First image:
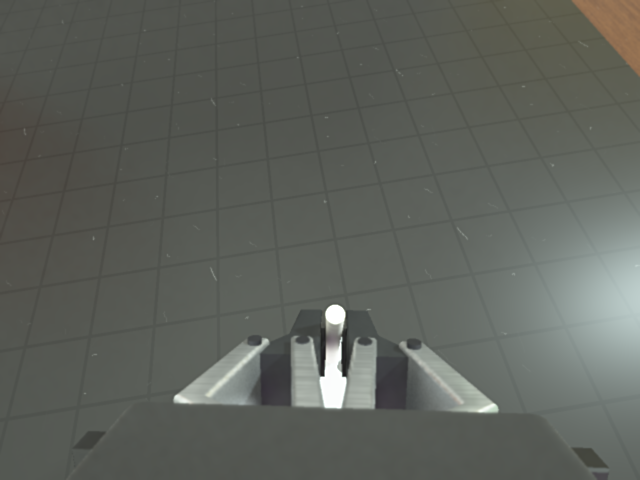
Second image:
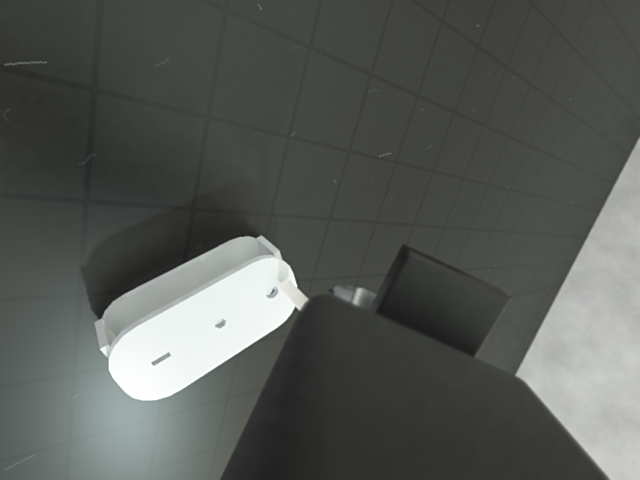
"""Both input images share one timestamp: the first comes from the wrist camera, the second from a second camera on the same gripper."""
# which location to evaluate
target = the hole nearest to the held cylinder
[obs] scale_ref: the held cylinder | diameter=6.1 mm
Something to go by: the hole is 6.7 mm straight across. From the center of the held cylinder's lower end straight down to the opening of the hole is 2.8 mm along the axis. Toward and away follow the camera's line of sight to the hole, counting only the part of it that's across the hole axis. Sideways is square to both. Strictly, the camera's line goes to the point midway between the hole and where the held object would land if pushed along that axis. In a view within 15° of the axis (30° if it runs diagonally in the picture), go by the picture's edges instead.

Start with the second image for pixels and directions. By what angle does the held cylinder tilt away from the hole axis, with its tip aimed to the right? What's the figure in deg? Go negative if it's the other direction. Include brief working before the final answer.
Tip at (285, 285)
10 mm back along its center line: (296, 297)
If it were straight, that would be at (296, 296)
The difference has a component of 0.9 px to the left
At about 2.26 px/mm, that's 0.9 / 2.26 = 0.4 mm
Its rear end leans asin(0.4 / 10) = 2° that way, so its tip points to the right
Final answer: +2
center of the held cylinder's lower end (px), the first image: (331, 357)
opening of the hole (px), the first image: (343, 365)
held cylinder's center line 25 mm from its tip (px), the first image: (332, 345)
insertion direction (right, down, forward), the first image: [0.07, 0.48, 0.88]
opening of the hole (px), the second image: (272, 292)
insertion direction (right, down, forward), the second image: [-0.57, -0.39, 0.72]
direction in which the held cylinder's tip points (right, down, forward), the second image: [-0.56, -0.45, 0.70]
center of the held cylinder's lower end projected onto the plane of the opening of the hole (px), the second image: (282, 282)
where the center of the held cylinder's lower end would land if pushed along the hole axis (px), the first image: (331, 358)
